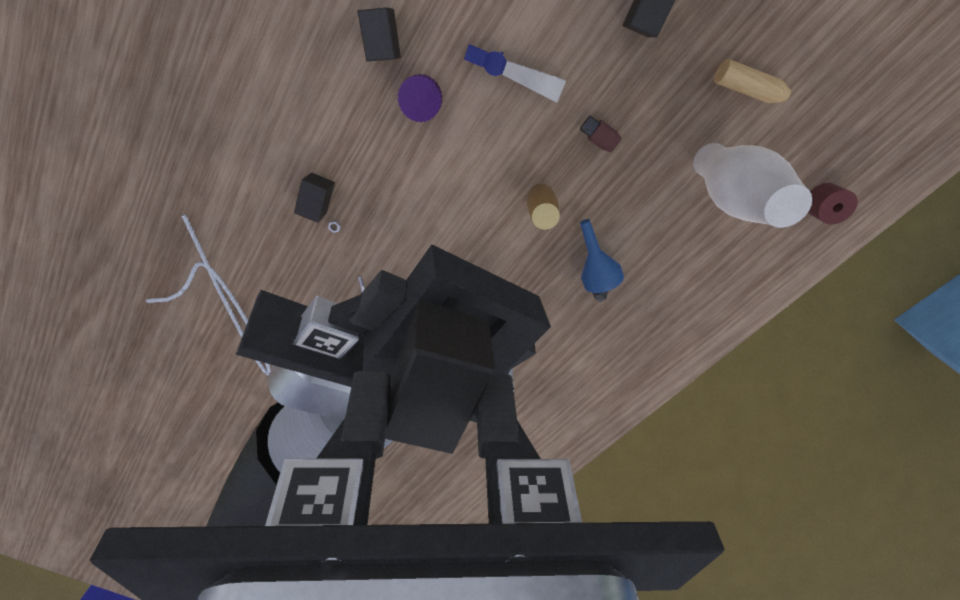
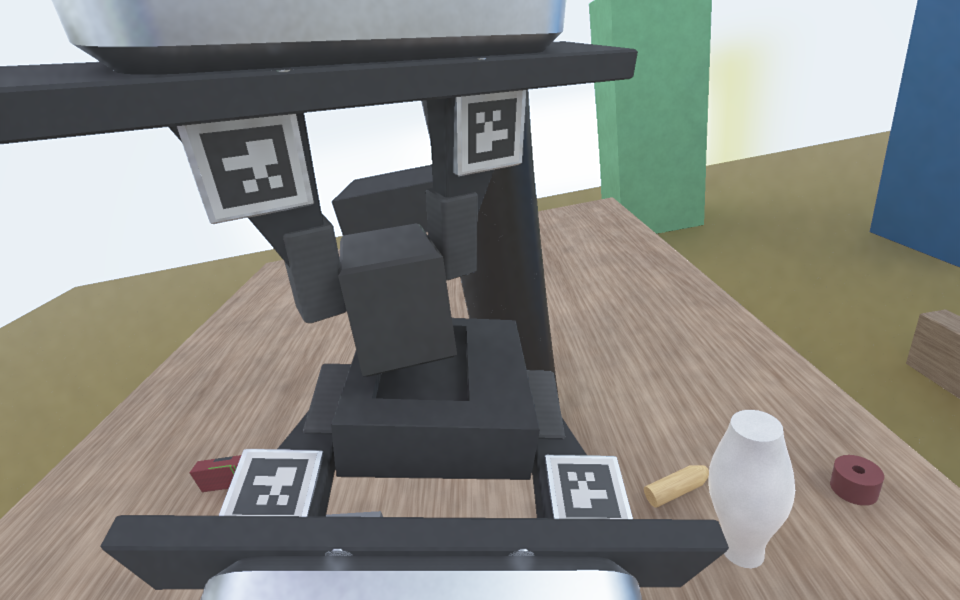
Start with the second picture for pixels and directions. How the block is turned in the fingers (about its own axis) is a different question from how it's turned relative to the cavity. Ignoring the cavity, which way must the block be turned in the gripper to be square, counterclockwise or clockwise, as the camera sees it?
It must be turned counterclockwise in the gripper.
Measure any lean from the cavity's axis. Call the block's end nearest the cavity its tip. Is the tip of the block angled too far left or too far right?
Too far right
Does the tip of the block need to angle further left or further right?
Further left
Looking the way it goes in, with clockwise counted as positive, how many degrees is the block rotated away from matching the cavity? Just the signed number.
-13
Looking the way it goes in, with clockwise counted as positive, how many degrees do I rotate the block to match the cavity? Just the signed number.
+13
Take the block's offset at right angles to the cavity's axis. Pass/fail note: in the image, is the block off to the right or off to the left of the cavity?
Off to the left
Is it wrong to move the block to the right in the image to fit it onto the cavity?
No
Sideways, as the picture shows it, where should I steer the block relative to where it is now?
Further right
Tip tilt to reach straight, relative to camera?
7° away from the camera.
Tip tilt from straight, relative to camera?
7° toward the camera.
